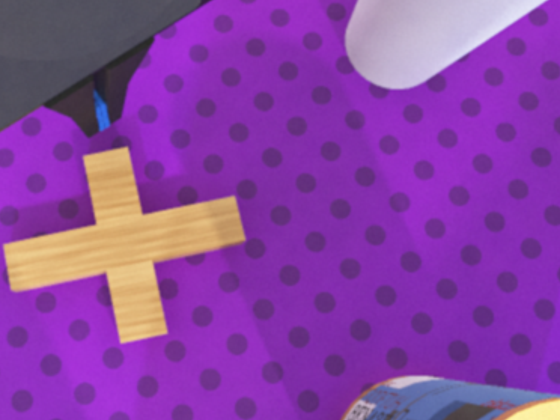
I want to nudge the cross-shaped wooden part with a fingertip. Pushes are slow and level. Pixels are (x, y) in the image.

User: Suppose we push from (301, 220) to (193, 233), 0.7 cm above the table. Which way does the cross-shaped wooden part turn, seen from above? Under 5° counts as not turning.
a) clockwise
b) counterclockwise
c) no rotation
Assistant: c
